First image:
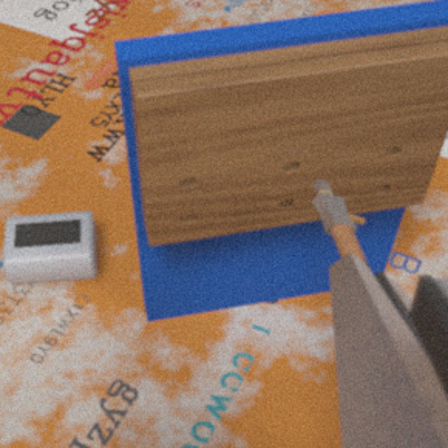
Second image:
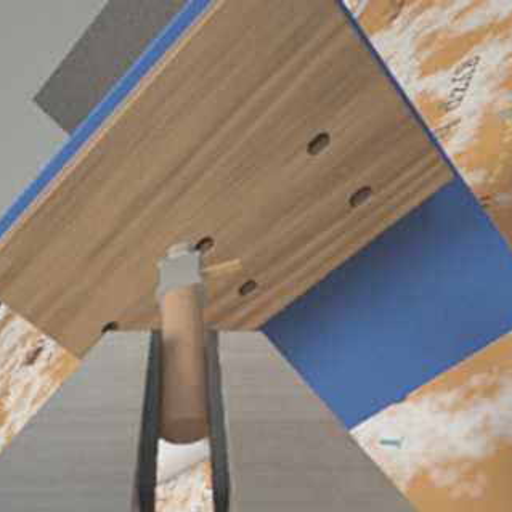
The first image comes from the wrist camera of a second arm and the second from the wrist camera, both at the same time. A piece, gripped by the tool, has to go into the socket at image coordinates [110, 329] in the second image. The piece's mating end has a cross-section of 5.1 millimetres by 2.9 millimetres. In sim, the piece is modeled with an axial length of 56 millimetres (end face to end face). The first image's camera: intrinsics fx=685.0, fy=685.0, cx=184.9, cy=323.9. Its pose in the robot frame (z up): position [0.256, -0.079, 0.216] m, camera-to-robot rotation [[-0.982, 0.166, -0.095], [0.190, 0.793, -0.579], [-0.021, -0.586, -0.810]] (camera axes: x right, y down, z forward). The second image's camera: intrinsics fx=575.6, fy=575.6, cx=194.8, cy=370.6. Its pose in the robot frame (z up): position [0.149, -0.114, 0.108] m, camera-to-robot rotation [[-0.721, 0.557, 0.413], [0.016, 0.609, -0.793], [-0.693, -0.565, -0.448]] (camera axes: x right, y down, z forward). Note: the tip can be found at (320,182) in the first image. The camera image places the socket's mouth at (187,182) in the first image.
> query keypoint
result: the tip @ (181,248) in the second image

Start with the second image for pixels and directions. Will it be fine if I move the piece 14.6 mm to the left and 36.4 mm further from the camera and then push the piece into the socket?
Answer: No. Twist the piece 29° anticlockwise, as seen from its back end. Then make that move, and push it straight in.
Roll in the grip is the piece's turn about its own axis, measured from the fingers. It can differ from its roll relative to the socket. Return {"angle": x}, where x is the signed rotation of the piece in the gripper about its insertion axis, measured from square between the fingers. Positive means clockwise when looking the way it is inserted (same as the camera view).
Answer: {"angle": -16}
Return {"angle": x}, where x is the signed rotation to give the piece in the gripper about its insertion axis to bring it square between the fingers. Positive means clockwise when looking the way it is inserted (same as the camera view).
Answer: {"angle": 16}
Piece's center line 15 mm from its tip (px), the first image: (335,217)
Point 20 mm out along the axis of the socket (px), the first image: (200,225)
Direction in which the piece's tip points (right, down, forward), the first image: [-0.19, -0.80, 0.56]
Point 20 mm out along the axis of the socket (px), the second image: (102,373)
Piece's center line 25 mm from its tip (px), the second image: (182,311)
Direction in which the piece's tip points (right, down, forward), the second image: [-0.03, -0.62, 0.78]
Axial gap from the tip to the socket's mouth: 19.9 mm
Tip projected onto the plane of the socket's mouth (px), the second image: (181,212)
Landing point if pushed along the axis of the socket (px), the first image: (301,141)
